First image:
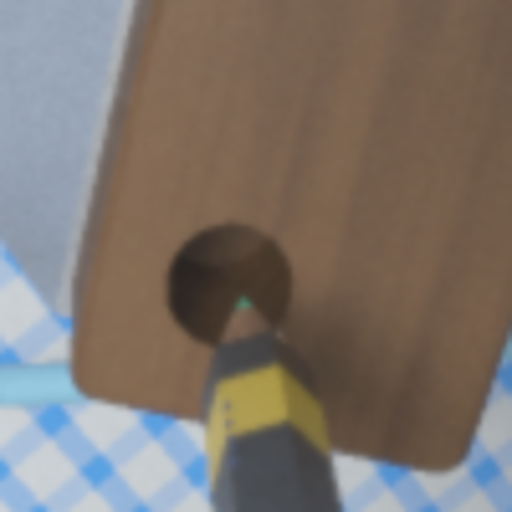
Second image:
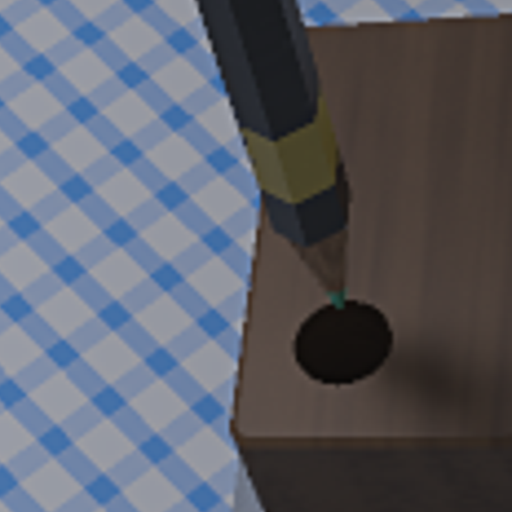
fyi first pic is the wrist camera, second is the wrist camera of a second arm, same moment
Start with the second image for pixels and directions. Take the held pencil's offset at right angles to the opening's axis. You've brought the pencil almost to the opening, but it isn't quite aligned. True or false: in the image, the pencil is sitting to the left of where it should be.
False
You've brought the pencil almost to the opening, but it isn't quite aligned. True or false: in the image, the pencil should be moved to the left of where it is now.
True
